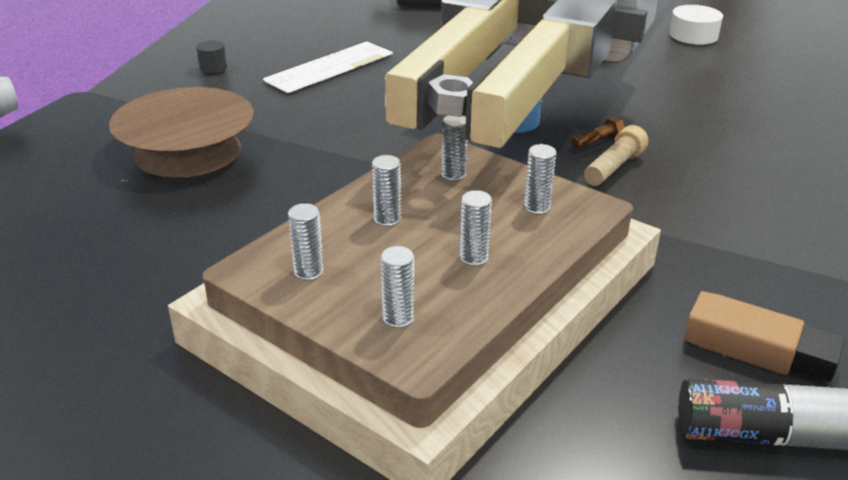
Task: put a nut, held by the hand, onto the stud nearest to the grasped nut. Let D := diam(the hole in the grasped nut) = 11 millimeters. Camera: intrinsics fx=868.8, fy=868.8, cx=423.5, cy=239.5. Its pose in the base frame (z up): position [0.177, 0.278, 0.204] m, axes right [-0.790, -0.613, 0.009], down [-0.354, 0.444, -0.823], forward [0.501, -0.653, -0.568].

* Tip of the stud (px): (455, 120)
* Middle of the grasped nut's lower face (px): (451, 106)
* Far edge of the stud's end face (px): (455, 114)
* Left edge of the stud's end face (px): (442, 119)
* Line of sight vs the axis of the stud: 63°
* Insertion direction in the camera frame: [-0.01, 0.82, 0.57]
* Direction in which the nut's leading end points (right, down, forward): [-0.08, 0.81, 0.59]
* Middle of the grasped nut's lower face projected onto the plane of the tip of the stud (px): (450, 125)
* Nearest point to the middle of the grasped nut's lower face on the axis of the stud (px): (456, 100)
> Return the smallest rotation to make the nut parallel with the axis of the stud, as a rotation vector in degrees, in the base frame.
[-1, 4, 0]
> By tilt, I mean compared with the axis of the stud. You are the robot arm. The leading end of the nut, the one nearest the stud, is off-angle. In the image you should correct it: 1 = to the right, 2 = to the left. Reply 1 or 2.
1
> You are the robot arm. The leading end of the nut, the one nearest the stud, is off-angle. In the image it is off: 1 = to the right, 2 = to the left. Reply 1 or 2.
2
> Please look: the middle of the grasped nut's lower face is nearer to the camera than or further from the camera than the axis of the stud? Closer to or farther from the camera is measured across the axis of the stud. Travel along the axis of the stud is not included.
Nearer
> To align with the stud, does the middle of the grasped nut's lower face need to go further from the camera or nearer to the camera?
Further
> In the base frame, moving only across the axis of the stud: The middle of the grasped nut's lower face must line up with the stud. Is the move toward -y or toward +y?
-y
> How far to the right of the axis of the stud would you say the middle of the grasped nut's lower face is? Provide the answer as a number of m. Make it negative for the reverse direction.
-0.0017
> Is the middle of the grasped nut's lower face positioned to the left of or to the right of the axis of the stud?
Left
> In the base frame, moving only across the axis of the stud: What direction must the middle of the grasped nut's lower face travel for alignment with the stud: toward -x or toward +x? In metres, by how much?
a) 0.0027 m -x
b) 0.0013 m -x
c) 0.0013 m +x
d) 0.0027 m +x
c
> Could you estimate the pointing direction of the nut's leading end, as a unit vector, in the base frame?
[0.07, 0.02, -1.00]
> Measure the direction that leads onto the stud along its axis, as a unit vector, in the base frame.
[0.00, 0.00, -1.00]
